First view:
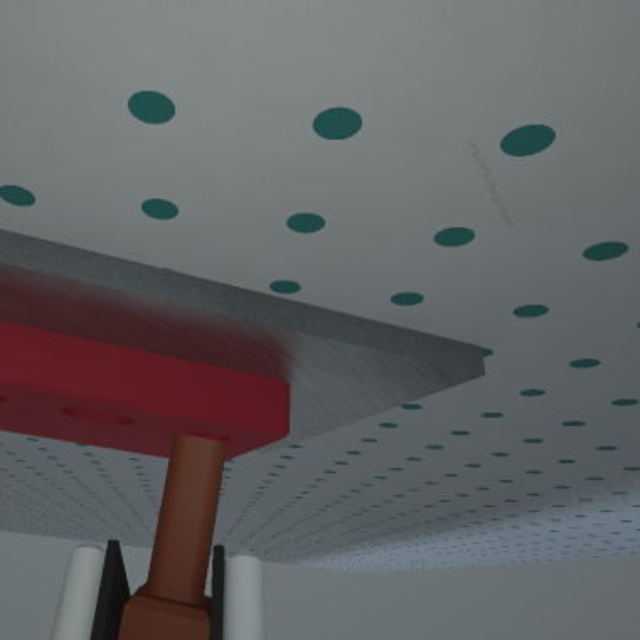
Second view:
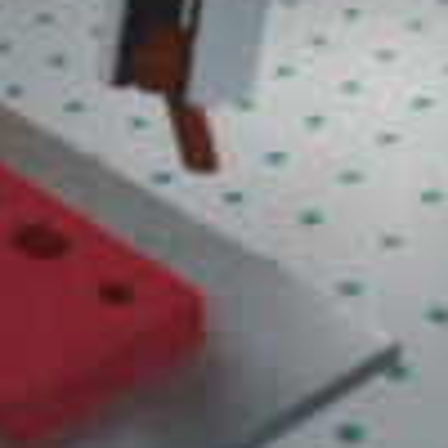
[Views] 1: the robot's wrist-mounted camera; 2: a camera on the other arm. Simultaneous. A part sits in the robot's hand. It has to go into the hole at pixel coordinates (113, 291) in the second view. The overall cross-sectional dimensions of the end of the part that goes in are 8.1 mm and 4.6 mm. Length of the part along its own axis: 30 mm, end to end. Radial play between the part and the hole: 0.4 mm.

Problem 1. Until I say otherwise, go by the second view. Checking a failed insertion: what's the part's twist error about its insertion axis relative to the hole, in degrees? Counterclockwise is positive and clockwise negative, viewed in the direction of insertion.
21.1°
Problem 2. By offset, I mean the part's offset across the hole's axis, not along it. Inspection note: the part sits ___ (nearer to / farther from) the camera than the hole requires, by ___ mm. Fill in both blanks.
Farther from, 30 mm
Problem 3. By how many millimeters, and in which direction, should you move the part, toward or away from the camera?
30 mm toward the camera
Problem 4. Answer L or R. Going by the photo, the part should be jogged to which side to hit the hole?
L
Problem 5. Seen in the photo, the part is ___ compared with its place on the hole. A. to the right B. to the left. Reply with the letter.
A
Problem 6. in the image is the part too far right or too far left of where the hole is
too far right
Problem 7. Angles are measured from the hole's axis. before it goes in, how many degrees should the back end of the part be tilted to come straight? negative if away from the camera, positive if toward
-5.5°
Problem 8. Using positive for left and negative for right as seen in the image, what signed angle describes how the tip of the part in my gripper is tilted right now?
-9.2°
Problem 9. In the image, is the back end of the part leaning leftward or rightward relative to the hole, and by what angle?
Leftward, 9.2°
